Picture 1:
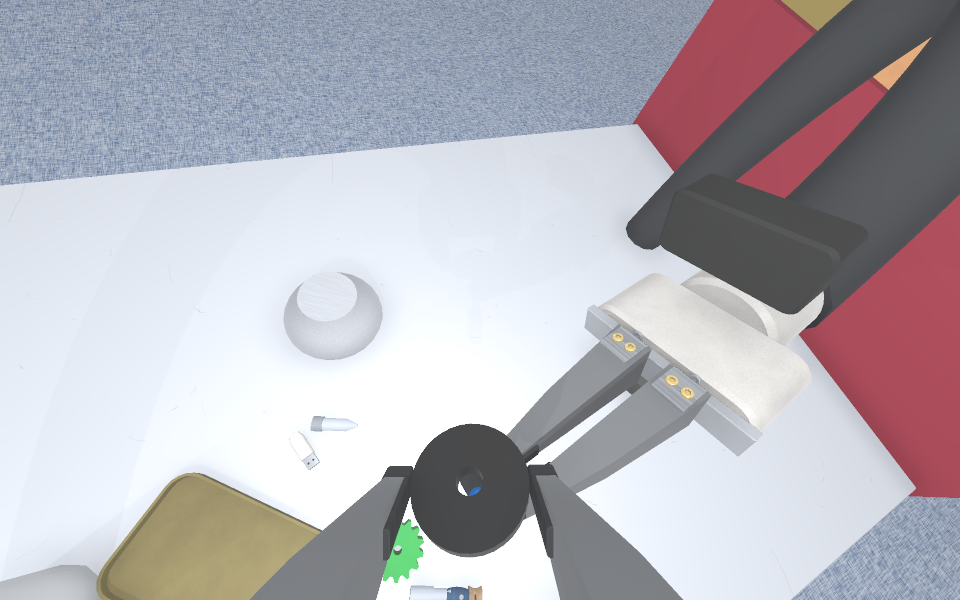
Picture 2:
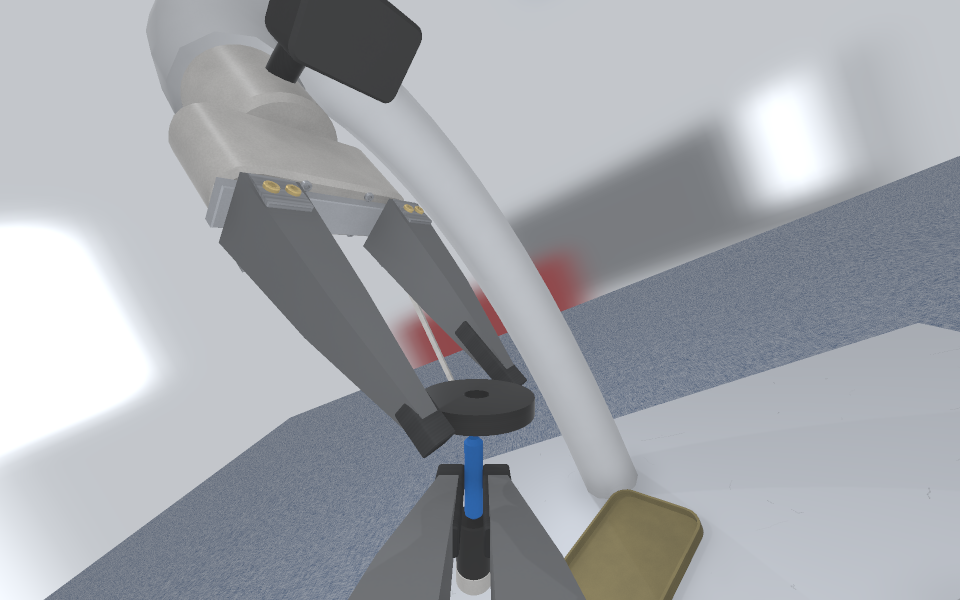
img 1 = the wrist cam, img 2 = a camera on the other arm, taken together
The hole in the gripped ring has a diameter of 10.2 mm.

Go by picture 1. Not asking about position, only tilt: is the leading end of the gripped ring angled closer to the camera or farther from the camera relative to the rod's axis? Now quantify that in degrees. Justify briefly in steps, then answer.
Leading end at (471, 486)
10 mm back along its center line: (468, 478)
If it were straight, that would be at (470, 476)
The difference has a component of 1.2 px closer to the camera
At about 2.85 px/mm, that's 1.2 / 2.85 = 0.4 mm
Its back end leans asin(0.4 / 10) = 2° that way, so its leading end points farther from the camera
Final answer: 2° farther
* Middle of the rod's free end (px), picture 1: (478, 495)
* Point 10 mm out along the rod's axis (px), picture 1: (478, 485)
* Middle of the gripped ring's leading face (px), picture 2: (476, 412)
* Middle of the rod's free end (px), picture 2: (473, 437)
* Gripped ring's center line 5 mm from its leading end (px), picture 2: (476, 399)
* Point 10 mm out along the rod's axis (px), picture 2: (473, 412)
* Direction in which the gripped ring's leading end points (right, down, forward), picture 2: [0.00, 1.00, 0.04]
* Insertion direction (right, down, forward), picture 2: [0.00, 0.99, 0.13]
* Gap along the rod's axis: 9.2 mm
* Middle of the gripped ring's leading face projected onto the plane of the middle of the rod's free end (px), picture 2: (476, 434)
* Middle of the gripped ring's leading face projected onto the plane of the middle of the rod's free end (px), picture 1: (471, 495)

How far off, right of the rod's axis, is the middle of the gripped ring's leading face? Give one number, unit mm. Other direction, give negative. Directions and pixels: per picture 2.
1.3

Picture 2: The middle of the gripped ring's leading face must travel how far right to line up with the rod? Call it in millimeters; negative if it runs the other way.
-1.3
